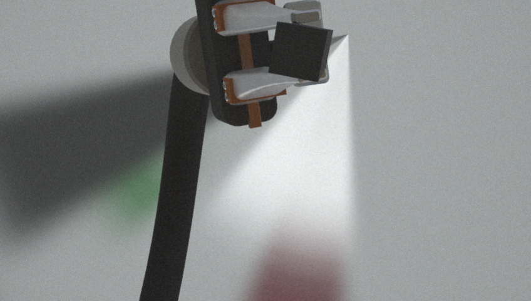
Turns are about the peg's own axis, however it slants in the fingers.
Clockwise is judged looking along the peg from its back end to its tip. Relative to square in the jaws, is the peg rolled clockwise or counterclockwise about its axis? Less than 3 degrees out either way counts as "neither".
Counterclockwise

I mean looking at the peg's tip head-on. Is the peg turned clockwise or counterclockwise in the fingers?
Clockwise

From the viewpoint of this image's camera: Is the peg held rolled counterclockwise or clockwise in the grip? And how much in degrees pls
18 degrees clockwise
